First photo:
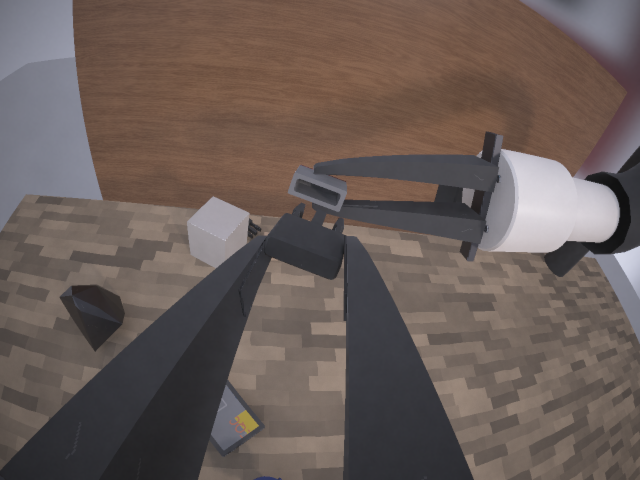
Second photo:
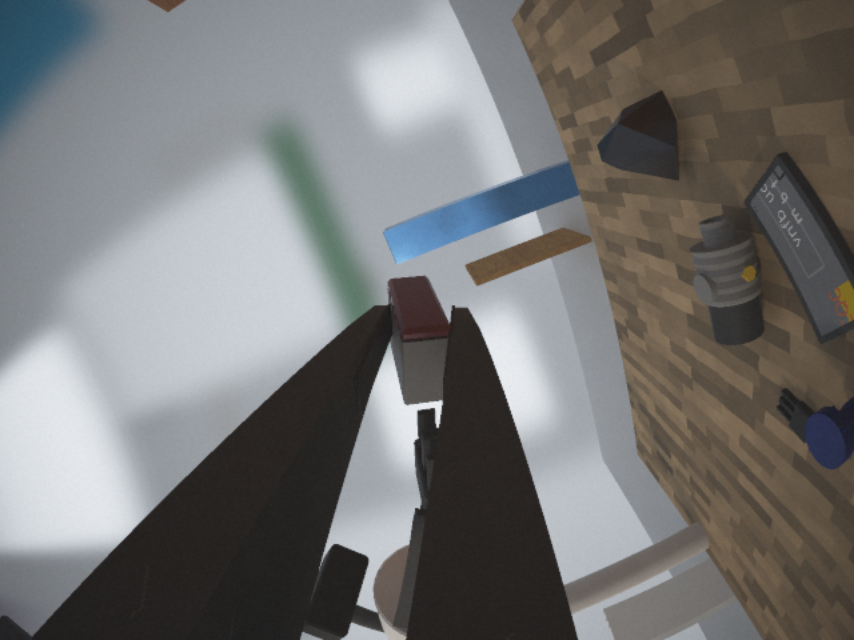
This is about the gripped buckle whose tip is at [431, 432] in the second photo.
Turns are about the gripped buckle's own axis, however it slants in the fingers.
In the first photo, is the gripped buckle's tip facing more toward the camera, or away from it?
Away
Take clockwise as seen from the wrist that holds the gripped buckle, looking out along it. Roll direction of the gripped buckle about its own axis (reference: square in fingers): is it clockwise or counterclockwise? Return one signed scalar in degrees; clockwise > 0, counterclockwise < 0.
20
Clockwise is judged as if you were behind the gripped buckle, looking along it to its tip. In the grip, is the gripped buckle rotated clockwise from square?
Yes
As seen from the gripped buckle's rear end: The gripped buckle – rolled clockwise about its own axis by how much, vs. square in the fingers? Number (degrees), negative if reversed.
20
